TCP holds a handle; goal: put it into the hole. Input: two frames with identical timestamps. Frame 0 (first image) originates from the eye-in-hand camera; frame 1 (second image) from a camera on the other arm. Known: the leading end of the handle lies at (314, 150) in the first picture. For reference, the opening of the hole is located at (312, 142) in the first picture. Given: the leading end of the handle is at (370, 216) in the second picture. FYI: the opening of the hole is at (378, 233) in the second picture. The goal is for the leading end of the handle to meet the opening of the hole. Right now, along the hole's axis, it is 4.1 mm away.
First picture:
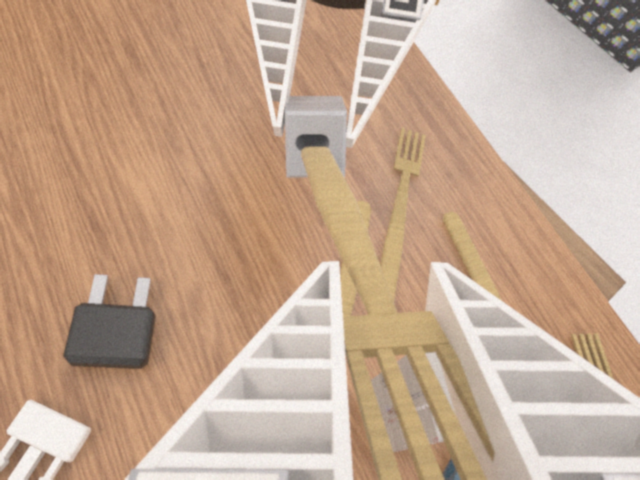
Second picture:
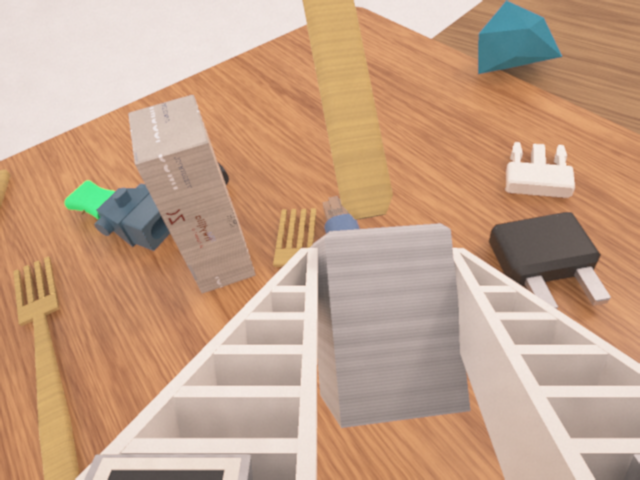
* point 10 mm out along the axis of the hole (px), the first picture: (312, 149)
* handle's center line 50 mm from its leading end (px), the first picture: (332, 192)
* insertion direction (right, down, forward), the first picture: [-0.02, -0.44, 0.90]
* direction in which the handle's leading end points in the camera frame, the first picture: [-0.12, -0.43, 0.89]
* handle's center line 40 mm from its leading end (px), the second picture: (337, 49)
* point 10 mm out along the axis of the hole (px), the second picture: (374, 189)
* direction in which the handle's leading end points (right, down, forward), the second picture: [0.18, 0.98, -0.07]
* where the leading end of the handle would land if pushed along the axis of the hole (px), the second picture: (372, 234)
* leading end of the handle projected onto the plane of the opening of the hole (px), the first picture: (314, 148)
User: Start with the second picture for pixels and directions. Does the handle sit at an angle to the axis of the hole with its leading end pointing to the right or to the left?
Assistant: right
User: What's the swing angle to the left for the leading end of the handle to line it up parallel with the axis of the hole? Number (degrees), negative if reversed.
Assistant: 6
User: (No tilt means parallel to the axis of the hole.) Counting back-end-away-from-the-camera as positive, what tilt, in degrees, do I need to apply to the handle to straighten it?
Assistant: 2 degrees
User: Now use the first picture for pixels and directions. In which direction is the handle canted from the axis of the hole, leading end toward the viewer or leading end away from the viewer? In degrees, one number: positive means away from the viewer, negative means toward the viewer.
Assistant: 0
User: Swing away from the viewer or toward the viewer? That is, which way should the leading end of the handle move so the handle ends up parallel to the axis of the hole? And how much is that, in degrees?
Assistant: 0 deg
